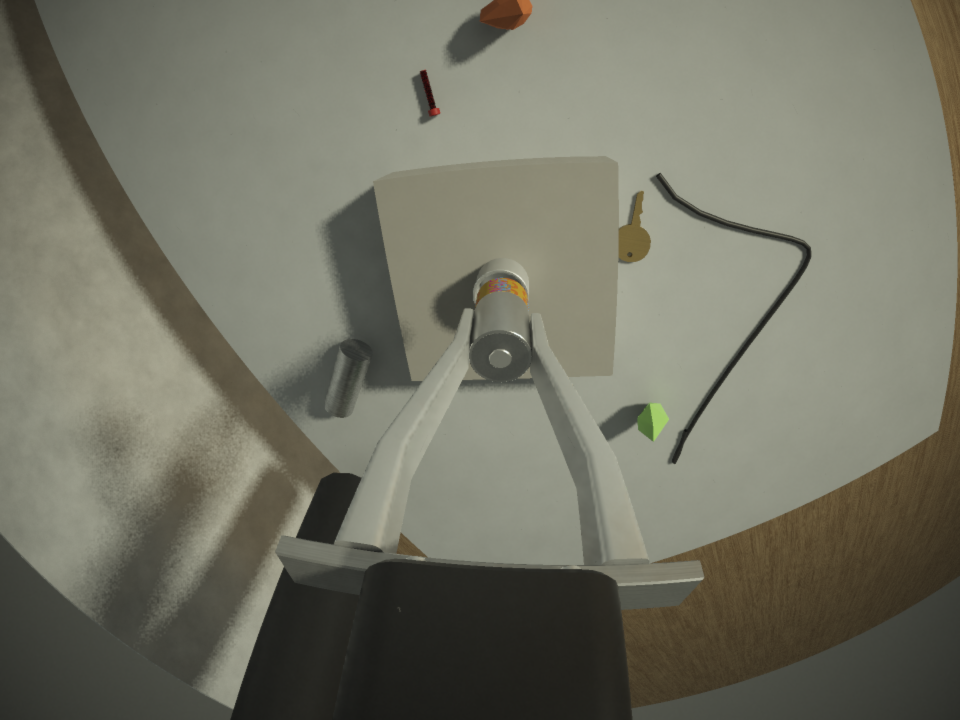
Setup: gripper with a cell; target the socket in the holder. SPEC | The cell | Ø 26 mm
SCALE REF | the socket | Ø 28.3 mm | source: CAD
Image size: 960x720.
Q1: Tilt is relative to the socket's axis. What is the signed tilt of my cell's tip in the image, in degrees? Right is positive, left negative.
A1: -3°
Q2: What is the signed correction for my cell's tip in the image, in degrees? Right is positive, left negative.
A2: 3°
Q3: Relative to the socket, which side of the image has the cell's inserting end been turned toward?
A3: Left
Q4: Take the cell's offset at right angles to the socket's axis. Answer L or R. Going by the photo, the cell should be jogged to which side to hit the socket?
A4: L
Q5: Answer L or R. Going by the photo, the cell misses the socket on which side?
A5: R
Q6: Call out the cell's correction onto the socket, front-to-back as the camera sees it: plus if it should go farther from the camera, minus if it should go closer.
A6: +14 mm
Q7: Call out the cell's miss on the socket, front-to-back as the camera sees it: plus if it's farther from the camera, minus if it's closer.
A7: -14 mm
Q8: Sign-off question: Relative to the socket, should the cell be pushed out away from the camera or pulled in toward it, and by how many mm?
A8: Out away from the camera, 14 mm
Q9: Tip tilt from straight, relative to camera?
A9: 3° toward the camera.
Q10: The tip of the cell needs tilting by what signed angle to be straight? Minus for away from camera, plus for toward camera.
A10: -3°
